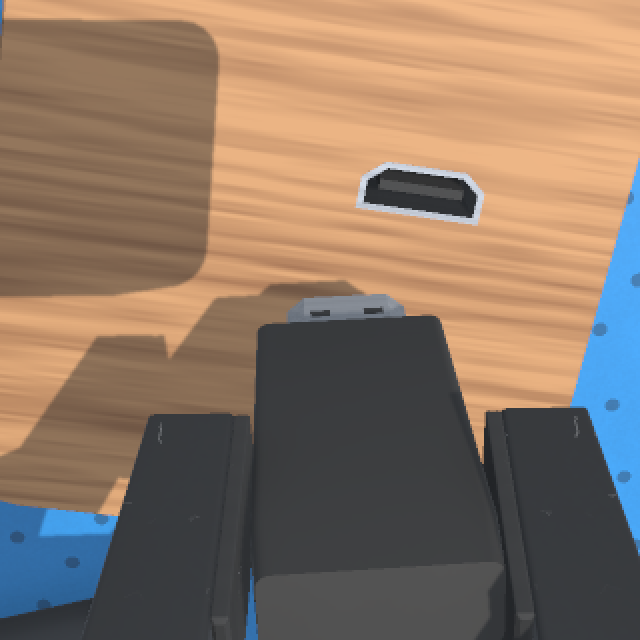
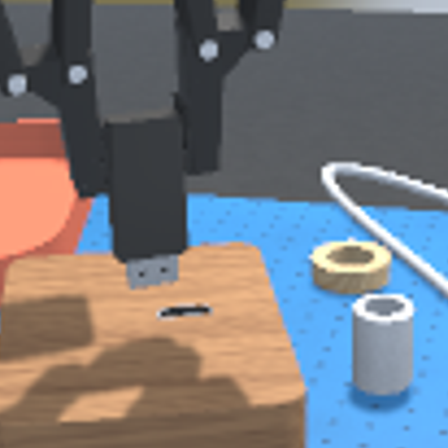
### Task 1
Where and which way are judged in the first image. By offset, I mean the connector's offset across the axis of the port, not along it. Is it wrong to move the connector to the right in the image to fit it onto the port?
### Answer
No
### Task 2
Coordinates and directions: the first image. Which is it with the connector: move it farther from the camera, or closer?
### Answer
Move it closer to the camera, 6.6 mm.
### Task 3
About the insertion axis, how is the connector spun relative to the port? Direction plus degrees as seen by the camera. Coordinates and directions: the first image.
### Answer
CCW 12°
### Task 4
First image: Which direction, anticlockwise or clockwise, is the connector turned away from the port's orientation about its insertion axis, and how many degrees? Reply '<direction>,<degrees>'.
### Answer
anticlockwise,12
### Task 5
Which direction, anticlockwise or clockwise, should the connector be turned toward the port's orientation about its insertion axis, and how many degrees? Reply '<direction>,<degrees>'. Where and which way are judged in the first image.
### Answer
clockwise,12
